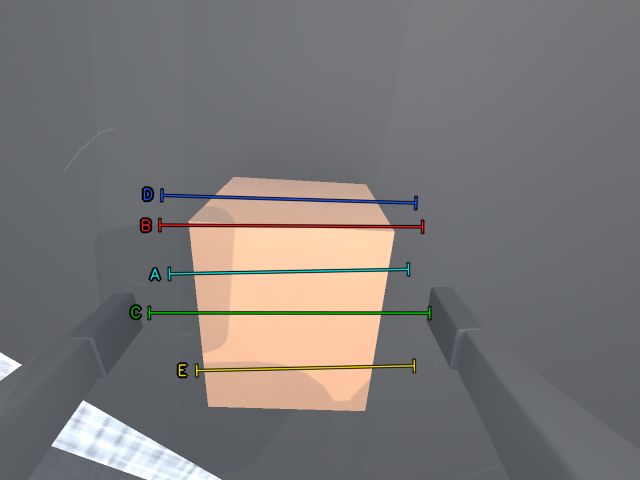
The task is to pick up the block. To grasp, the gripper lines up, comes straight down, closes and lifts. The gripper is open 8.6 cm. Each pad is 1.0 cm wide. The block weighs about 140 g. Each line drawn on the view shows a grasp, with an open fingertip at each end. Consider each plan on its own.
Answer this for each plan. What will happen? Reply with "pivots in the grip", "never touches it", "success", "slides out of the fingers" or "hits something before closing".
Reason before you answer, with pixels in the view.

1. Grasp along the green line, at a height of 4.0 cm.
Open fingertips: (149, 312) and (429, 313)
Way in: clear.
The fingers overlap it by 0.8 cm from their tips.
Width at the pads: 5.0 cm
Once gripped, the pads press on it head-on.
Weight: about 140 g
Center of mass: (294, 285), 0.1 cm horizontally from the middle of where it's gripped
The pads can hold that.
Answer: success

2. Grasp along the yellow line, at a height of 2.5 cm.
Open fingertips: (196, 370) and (414, 365)
Way in: clear.
The fingers overlap it by 2.3 cm from their tips.
They meet a corner or a slope.
That's too steep for friction to hold.
Answer: slides out of the fingers
